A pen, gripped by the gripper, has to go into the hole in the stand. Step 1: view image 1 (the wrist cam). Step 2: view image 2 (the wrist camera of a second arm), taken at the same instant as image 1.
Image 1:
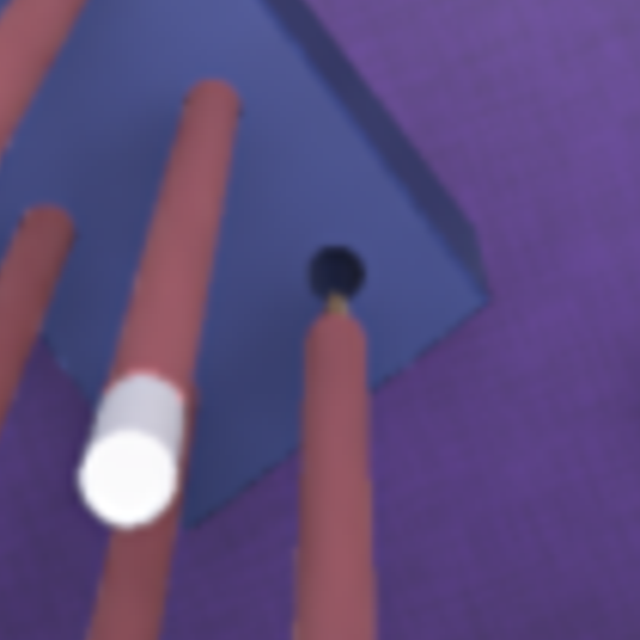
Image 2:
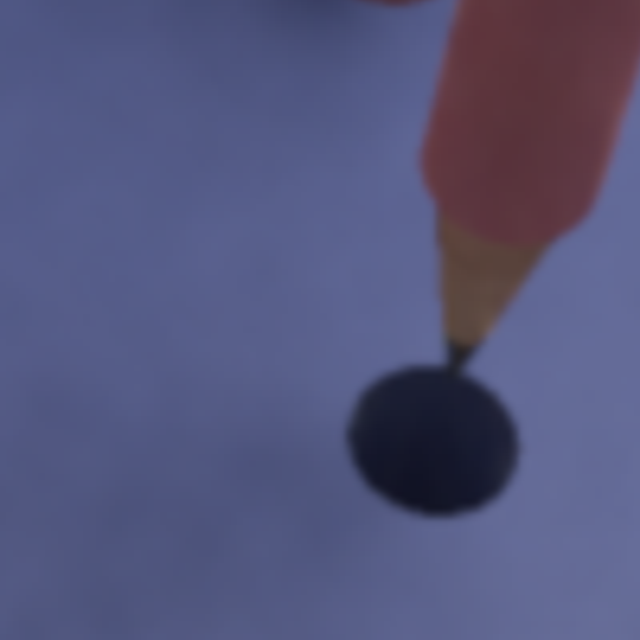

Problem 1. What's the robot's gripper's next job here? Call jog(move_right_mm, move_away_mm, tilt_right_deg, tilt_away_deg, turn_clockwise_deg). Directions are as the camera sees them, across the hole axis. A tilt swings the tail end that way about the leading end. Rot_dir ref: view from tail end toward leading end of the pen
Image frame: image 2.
jog(0.0, 0.0, 0, 0, 0)
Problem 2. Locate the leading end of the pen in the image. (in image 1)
[335, 292]
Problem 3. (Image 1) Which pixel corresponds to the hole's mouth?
[335, 274]
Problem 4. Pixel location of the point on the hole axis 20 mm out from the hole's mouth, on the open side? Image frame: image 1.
[335, 334]
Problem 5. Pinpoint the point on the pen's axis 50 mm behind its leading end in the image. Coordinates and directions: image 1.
[335, 473]
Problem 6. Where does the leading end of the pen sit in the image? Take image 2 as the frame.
[453, 369]
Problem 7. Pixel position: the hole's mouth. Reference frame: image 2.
[433, 440]
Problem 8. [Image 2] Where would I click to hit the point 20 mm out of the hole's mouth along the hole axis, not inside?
[498, 208]
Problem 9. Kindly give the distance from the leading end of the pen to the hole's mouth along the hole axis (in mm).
6.5 mm
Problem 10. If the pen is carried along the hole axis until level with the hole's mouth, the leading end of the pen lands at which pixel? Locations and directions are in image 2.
[433, 440]
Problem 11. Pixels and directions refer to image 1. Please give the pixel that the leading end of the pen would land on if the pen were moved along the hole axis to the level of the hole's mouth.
[335, 273]
